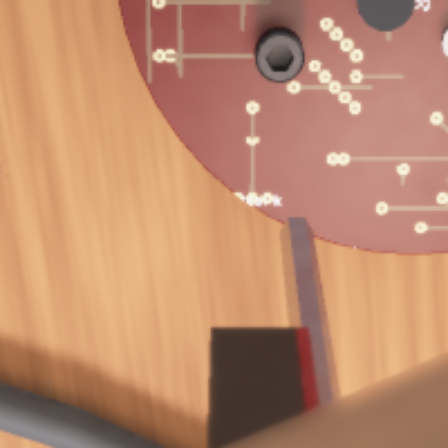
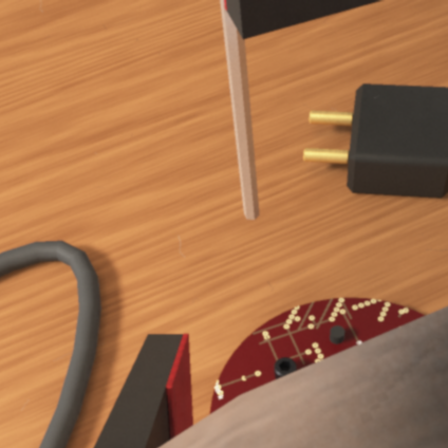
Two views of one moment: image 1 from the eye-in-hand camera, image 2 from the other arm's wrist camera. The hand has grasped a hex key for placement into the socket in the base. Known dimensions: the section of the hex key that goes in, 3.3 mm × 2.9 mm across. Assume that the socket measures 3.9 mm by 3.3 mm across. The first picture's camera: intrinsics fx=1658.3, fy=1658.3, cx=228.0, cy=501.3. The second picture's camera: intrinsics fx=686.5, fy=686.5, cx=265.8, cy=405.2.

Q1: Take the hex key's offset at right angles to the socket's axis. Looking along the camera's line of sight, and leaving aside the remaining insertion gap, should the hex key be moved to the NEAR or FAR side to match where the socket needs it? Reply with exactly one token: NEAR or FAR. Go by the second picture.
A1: FAR
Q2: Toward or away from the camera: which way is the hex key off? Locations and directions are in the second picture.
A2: Toward the camera
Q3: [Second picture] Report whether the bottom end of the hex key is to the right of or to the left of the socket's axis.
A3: Left
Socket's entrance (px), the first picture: x=280, y=58
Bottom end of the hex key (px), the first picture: x=296, y=231
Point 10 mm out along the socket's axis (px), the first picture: x=282, y=72
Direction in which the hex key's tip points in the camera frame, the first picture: [0.00, -0.42, 0.91]
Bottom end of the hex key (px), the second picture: x=251, y=215
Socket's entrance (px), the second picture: x=285, y=366
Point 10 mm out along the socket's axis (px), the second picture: x=284, y=347
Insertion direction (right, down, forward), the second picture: [0.05, 0.47, 0.88]
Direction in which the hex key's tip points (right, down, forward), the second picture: [0.05, 0.47, 0.88]
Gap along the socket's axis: 63 mm
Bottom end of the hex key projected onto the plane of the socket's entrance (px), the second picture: x=267, y=371
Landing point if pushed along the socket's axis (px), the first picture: x=278, y=100
